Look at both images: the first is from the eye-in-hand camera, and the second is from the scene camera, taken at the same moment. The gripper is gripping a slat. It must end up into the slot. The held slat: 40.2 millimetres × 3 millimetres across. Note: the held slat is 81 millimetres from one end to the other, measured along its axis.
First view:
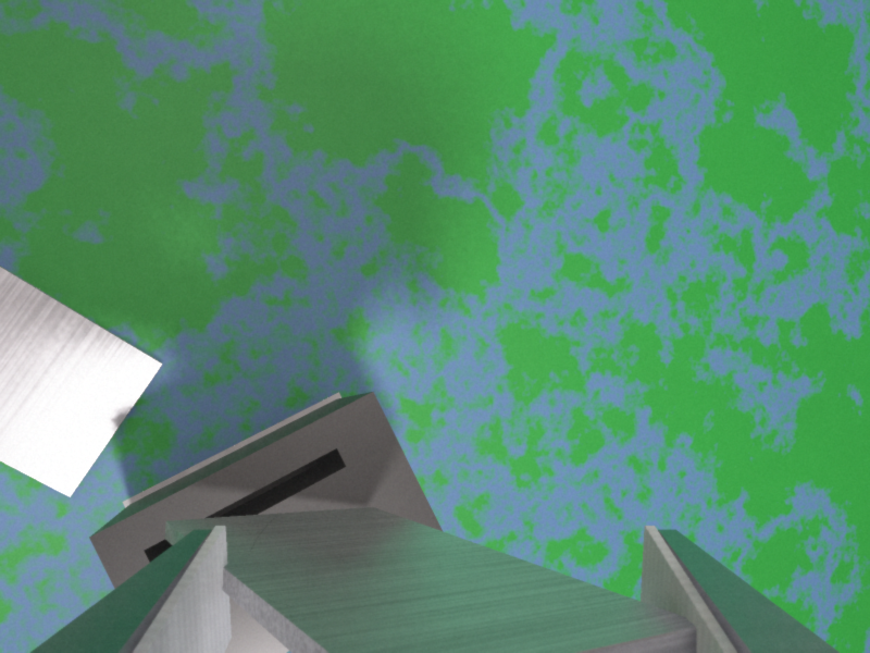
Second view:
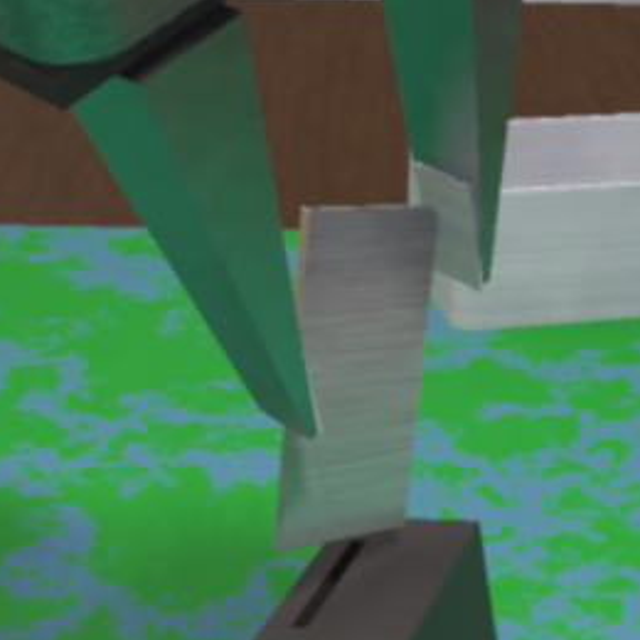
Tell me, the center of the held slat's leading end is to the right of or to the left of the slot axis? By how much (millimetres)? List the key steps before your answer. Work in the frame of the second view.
Tip at [341, 537], slot at [330, 581]
Gap along the axis ≈ 10.9 mm
Pushed straight in, it lands at [348, 575]
Its miss has a component of 19.5 px right
Scale that way ≈ 4.03 px/mm
Offset = 19.5 / 4.03 = 4.8 mm
Answer: 4.8 mm right
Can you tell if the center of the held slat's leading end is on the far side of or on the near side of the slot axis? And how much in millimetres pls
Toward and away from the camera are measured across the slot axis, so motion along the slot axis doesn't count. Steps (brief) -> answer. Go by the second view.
Tip at [341, 537], slot at [330, 581]
Gap along the axis ≈ 10.9 mm
Pushed straight in, it lands at [348, 575]
Its miss has a component of 3.0 px to the far side
Scale that way ≈ 1.99 px/mm
Offset = 3.0 / 1.99 = 1.5 mm
Answer: 1.5 mm to the far side
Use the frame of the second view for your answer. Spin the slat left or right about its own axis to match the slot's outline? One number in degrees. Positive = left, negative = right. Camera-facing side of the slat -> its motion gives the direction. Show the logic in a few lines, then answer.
Across its tip, its midline runs from [277, 550] to [401, 524]
Matched to the slot, that would run from [309, 561] to [370, 514]
So it's rolled about 28° left
Answer: -28
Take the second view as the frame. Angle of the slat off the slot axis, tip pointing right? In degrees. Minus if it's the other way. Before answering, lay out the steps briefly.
Tip at [341, 537]
50 mm back along its center line: [360, 339]
If it were straight, that would be at [304, 350]
The difference has a component of 57.4 px right
At about 4.27 px/mm, that's 57.4 / 4.27 = 13.4 mm
Its back end leans asin(13.4 / 50) = 16° that way, so its tip points left
Answer: -16
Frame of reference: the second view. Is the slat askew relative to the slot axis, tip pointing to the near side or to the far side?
near side
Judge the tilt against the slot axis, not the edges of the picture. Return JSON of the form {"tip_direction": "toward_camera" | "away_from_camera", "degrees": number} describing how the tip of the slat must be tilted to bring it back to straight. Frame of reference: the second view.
{"tip_direction": "away_from_camera", "degrees": 7}
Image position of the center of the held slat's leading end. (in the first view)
[276, 521]
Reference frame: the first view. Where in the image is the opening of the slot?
[248, 506]
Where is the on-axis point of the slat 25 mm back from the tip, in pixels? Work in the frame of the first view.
[330, 548]
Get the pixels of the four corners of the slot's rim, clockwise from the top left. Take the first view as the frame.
[143, 550], [337, 448], [346, 466], [153, 570]
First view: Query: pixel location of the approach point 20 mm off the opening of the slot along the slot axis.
[251, 519]
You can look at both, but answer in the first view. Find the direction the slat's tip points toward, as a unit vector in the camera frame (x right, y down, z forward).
[-0.52, 0.04, 0.85]
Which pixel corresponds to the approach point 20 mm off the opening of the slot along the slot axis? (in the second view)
[316, 511]
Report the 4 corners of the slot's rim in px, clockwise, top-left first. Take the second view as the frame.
[352, 539], [367, 540], [306, 628], [289, 627]
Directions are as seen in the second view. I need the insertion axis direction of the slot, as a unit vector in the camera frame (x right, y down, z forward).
[0.15, 0.89, 0.44]
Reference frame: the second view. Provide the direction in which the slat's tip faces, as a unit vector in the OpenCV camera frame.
[-0.10, 0.95, 0.30]
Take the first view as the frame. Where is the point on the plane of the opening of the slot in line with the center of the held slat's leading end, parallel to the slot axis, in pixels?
[273, 514]
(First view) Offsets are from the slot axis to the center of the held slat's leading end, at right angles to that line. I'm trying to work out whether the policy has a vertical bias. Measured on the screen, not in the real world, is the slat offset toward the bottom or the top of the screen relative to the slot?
Bottom
